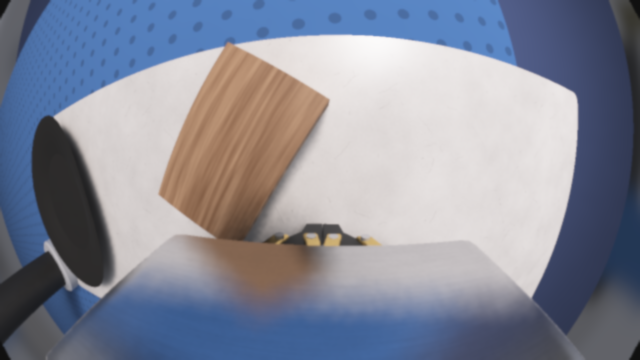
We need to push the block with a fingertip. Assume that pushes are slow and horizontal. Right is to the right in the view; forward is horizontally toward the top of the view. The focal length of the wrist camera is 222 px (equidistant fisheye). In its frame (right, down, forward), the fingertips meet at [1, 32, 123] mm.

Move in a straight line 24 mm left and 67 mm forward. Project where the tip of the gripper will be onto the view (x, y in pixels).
[275, 114]

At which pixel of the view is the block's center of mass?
[238, 148]

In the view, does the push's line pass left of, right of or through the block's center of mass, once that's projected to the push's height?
Right of it

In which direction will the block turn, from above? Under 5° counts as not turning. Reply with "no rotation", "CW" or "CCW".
CCW
